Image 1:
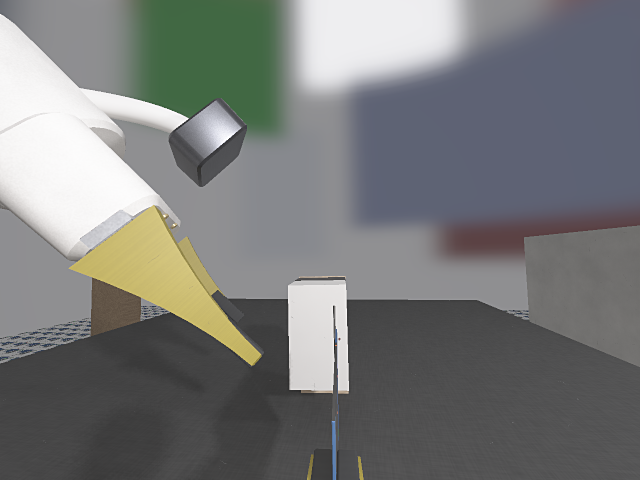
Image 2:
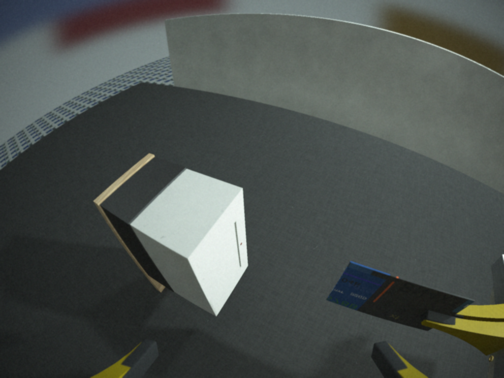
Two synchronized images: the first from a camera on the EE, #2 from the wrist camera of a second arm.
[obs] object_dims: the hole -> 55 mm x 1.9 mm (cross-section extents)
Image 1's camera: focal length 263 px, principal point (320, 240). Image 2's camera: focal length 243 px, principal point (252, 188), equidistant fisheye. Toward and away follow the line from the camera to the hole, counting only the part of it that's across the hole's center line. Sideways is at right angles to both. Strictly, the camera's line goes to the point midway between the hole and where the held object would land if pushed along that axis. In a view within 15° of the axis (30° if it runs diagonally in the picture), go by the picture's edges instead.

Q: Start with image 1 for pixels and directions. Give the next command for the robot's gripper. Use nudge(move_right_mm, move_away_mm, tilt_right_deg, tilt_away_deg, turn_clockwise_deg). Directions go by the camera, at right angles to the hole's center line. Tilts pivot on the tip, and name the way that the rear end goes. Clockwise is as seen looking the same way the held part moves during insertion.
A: nudge(-2.2, 0.1, 0, 0, -1)
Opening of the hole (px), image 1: (334, 338)
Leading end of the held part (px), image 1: (337, 375)
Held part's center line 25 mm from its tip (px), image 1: (336, 399)
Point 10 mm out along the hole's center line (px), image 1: (334, 342)
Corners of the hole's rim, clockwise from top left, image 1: (332, 306), (335, 306), (336, 372), (334, 372)
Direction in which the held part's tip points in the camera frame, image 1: [0.07, 0.05, 1.00]
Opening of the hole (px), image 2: (238, 247)
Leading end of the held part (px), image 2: (336, 283)
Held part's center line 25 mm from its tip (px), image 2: (373, 295)
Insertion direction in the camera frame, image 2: [-0.89, -0.30, 0.34]
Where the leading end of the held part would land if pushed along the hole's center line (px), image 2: (239, 245)
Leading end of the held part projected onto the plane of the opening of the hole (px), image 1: (337, 338)
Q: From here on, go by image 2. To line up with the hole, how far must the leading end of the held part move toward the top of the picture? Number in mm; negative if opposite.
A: -2
